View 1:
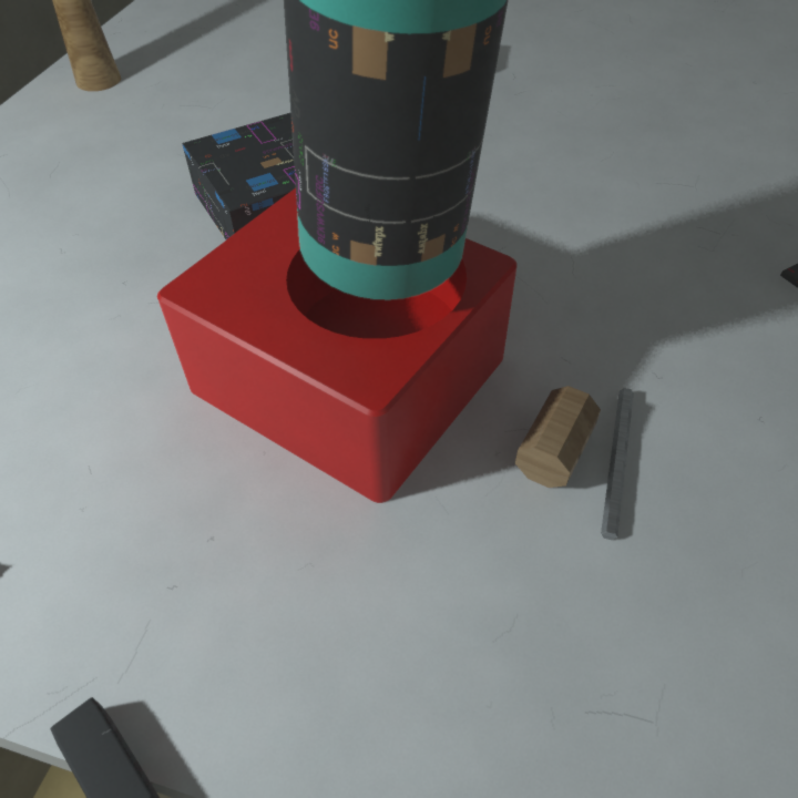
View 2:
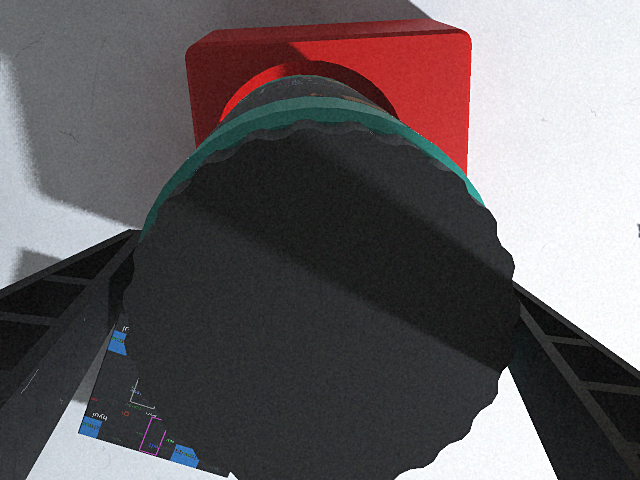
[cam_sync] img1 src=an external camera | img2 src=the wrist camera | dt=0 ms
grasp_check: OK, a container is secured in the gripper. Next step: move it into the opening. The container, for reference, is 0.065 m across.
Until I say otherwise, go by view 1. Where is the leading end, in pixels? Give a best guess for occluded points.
(381, 243)
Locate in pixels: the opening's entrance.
(376, 274)
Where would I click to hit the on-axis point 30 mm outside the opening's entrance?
(374, 213)
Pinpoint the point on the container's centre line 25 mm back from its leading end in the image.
(384, 192)
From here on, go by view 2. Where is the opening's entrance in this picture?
(309, 160)
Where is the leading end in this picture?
(304, 167)
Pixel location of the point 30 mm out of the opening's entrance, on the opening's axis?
(311, 183)
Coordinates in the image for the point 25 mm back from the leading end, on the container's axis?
(306, 181)
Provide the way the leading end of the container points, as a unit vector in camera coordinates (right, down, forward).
[-0.04, -0.29, 0.96]
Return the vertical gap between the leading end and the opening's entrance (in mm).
16
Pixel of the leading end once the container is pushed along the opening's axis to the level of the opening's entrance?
(304, 156)
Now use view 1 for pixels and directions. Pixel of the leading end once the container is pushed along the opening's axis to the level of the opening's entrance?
(382, 273)
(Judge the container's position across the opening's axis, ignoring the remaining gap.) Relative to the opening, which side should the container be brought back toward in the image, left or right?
Left
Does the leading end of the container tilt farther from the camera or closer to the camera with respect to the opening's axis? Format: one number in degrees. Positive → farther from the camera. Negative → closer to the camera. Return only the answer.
4
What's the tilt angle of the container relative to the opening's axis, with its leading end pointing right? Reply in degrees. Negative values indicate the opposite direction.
-4
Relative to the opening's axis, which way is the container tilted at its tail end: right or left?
Right
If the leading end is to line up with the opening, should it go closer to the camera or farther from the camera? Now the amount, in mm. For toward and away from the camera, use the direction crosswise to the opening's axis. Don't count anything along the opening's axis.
0 mm
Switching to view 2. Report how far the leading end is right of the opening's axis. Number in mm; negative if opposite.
-2
